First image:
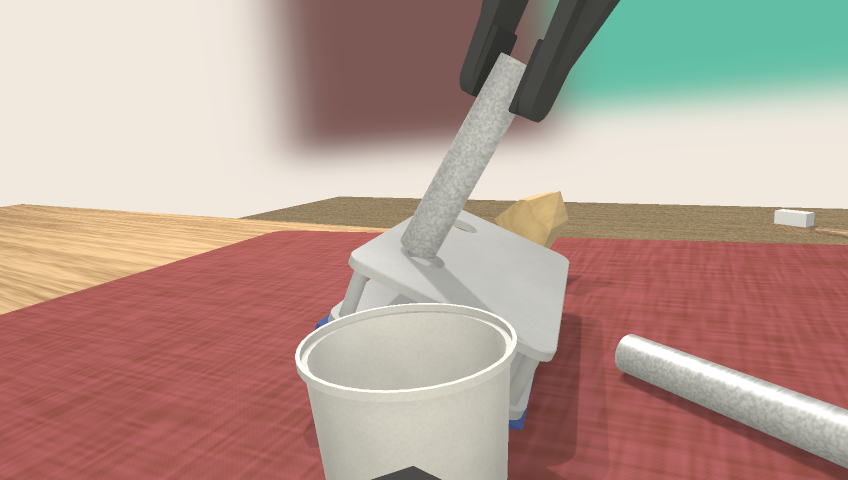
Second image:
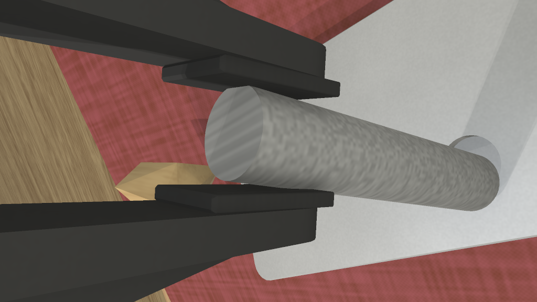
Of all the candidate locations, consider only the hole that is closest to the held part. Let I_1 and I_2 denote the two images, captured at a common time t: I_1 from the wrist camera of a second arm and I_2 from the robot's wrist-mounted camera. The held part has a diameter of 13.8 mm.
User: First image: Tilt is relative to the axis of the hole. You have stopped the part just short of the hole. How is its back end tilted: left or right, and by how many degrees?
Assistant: Right, 7°
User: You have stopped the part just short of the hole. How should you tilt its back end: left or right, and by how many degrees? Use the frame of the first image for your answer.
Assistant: Left, 7°
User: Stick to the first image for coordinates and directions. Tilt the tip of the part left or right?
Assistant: Right
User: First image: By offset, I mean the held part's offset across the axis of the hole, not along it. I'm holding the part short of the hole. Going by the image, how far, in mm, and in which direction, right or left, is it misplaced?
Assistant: 4.2 mm, left
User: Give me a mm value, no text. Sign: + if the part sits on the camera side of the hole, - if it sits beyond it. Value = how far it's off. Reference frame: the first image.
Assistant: -1.5
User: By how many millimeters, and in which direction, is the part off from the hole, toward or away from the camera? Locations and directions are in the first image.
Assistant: 1.5 mm away from the camera
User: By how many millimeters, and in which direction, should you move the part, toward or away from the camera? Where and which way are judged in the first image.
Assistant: 1.5 mm toward the camera
